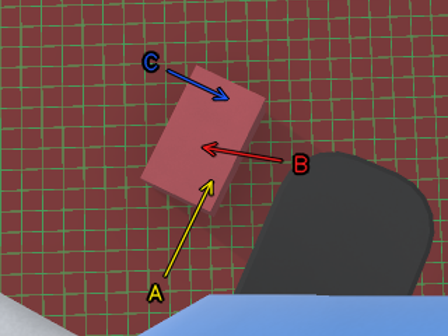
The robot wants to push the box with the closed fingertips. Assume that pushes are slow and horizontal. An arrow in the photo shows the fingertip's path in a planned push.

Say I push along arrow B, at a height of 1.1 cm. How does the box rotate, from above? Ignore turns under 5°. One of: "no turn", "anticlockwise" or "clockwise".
no turn
